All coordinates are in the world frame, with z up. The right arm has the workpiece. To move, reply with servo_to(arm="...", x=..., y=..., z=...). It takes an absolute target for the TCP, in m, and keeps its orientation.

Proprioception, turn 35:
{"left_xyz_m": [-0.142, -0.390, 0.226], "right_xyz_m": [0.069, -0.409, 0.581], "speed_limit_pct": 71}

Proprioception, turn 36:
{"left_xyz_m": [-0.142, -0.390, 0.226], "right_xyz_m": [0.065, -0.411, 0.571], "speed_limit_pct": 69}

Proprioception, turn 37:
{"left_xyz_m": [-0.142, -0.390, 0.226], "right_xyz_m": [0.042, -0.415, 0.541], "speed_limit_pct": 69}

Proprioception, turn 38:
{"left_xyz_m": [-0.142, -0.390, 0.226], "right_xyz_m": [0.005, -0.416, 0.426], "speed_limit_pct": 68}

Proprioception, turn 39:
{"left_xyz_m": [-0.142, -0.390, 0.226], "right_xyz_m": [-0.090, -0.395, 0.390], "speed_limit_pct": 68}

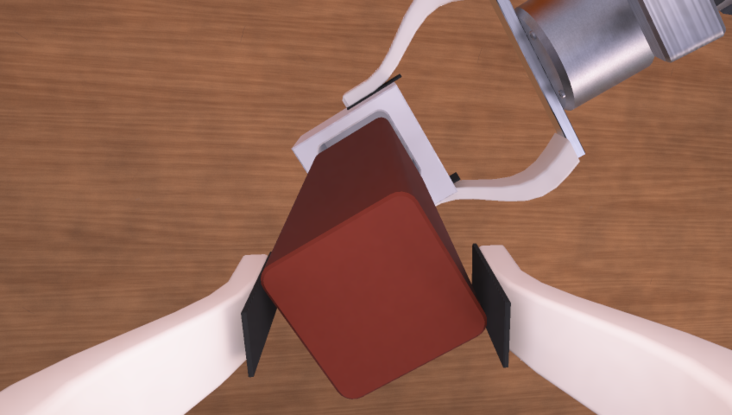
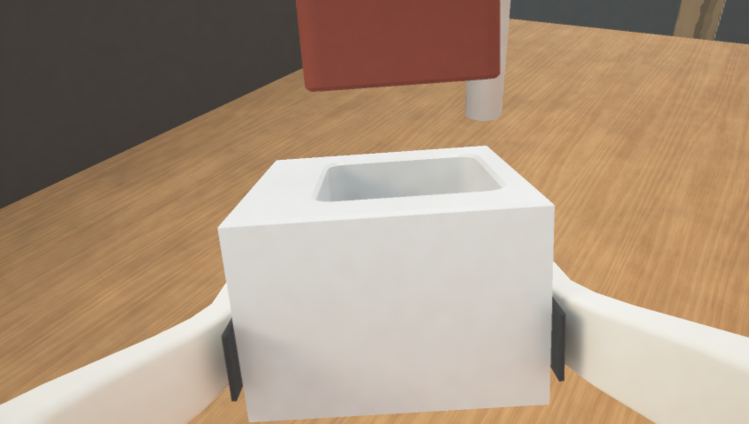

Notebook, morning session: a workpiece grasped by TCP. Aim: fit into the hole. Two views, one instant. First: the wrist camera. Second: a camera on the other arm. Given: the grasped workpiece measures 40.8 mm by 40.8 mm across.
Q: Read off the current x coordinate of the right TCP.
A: -0.090
